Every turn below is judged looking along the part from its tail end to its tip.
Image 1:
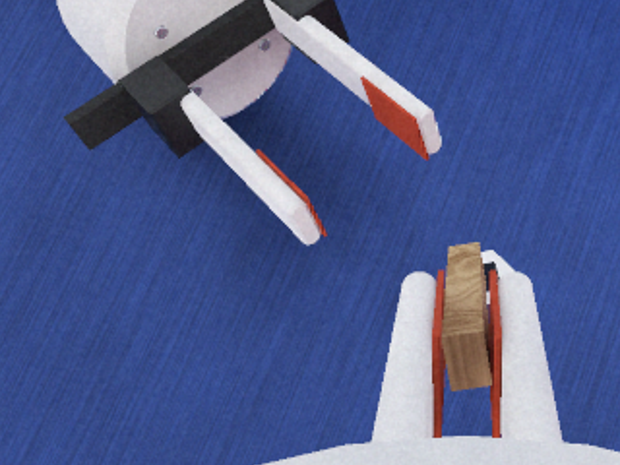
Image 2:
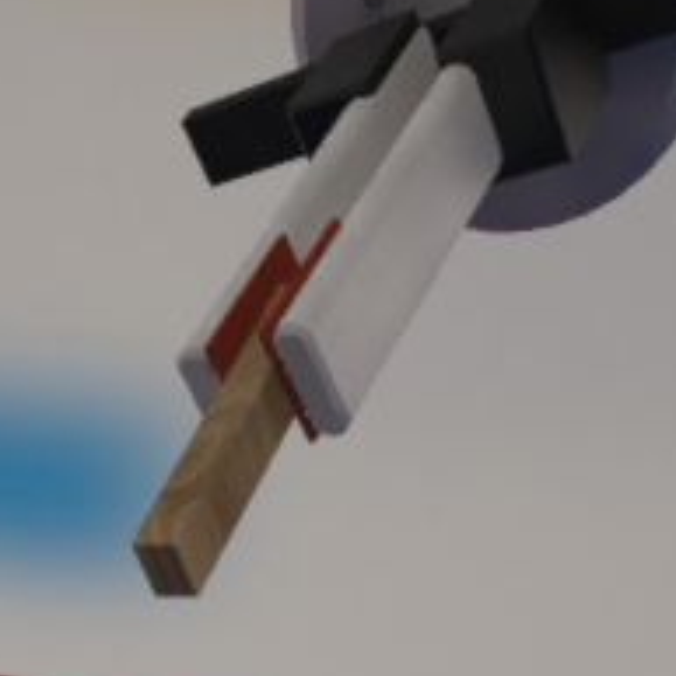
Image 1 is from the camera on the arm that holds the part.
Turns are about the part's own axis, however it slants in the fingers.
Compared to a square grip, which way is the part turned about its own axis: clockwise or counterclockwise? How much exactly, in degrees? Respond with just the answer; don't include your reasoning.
counterclockwise, 9 deg
